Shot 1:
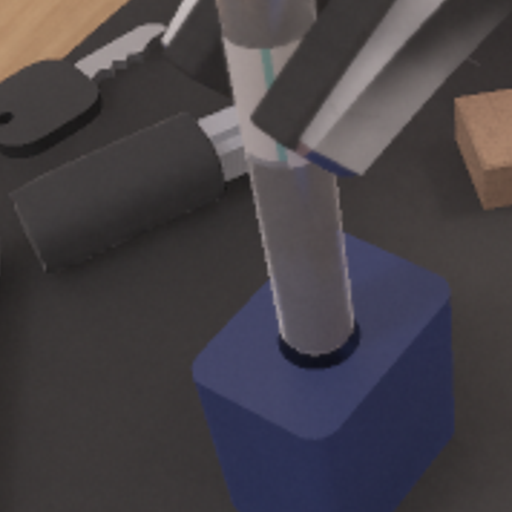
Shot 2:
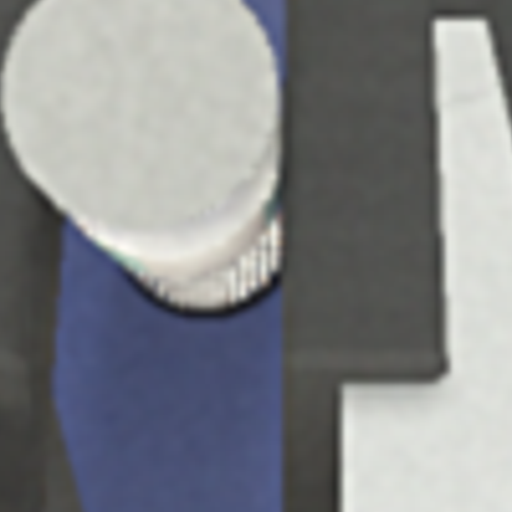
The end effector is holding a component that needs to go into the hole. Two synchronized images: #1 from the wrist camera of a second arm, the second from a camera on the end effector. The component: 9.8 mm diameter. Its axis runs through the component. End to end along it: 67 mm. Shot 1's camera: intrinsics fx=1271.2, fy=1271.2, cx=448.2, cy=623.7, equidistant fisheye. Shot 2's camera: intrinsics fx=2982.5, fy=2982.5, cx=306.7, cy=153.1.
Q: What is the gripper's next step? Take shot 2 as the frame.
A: It's lined up and straight, so slide it straight in.
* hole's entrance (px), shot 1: (319, 337)
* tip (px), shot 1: (317, 329)
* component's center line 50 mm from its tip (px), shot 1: (269, 23)
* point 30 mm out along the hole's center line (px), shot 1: (292, 173)
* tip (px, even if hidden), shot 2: (204, 223)
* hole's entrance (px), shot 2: (206, 225)
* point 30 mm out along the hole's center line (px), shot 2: (185, 183)
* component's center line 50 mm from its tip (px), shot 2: (162, 139)
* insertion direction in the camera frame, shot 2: [0.00, 0.09, 1.00]
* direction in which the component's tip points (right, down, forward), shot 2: [0.00, 0.09, 1.00]
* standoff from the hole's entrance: 1.8 mm
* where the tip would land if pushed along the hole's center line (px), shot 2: (205, 225)
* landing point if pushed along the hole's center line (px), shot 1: (319, 337)
